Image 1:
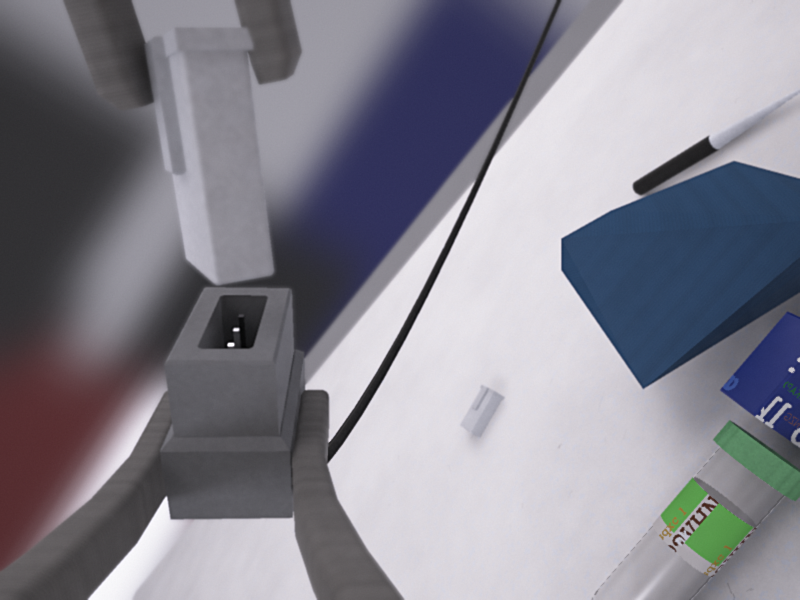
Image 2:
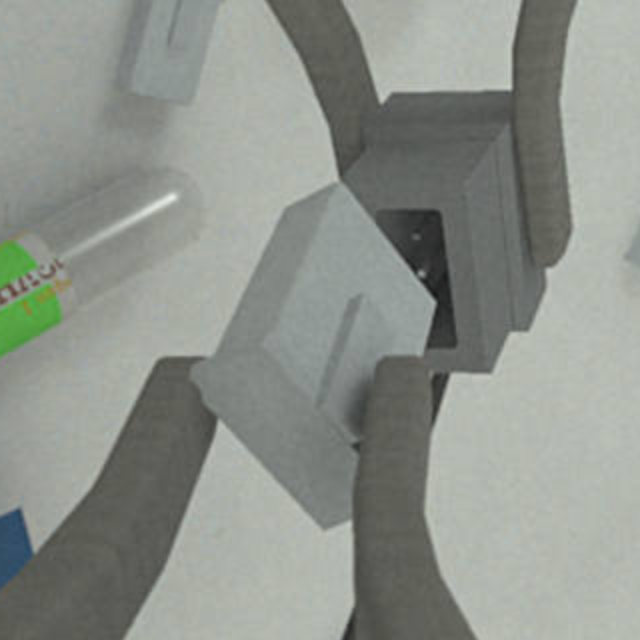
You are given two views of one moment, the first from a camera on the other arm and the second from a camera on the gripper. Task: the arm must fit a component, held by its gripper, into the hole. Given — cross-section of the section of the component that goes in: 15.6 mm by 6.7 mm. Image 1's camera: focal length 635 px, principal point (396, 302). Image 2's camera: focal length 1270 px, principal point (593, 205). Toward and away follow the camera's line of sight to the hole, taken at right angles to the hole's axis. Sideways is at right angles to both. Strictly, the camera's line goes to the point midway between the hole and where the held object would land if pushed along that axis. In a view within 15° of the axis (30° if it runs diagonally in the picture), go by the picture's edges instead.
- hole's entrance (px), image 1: (235, 319)
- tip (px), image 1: (227, 267)
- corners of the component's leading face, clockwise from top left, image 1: (185, 260), (238, 251), (276, 275), (214, 286)
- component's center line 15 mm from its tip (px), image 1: (208, 135)
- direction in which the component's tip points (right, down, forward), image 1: [0.06, 0.95, 0.30]
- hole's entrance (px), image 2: (417, 280)
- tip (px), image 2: (361, 257)
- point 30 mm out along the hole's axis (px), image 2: (314, 446)
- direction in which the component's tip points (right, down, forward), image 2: [0.05, -0.52, 0.85]
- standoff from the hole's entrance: 11 mm
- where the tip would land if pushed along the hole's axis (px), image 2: (396, 209)
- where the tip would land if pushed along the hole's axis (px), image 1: (234, 348)

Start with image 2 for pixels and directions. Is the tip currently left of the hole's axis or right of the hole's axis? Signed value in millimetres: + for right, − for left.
-6

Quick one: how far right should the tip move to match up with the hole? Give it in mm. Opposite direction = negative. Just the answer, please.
6

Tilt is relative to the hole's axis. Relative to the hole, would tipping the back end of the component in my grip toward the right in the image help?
No

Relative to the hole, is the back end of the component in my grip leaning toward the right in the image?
Yes

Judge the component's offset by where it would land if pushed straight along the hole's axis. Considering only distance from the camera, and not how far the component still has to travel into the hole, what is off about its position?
It is too close to the camera

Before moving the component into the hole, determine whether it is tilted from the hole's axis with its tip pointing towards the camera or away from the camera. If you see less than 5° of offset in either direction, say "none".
none

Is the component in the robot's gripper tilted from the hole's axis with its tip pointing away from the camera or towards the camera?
towards

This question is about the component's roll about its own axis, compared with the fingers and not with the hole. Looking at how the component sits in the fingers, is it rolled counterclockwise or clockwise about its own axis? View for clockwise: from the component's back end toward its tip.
counterclockwise

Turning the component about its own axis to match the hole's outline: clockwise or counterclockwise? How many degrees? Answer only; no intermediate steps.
25° clockwise
